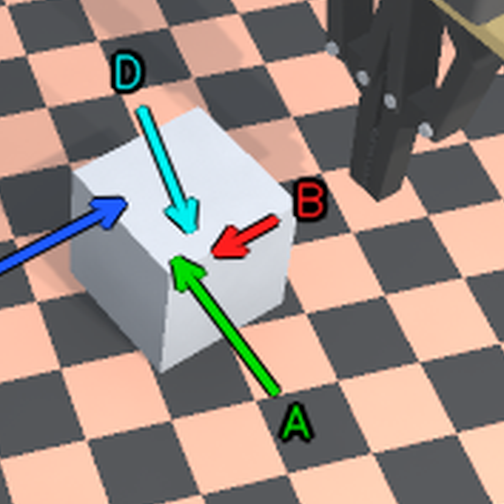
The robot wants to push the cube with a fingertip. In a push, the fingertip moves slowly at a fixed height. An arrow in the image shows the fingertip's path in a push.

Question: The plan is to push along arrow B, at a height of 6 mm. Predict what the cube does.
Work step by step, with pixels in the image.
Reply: The push goes from (273, 220) to (217, 251).
In the image, it goes mostly left.
The center of mass is at (179, 238). Projected to the push's height, it's at (175, 276).
The push's line passes through the center of mass.
Pushing left, through the center of mass, slides it with almost no turn.
Answer: It slides along with almost no turn.
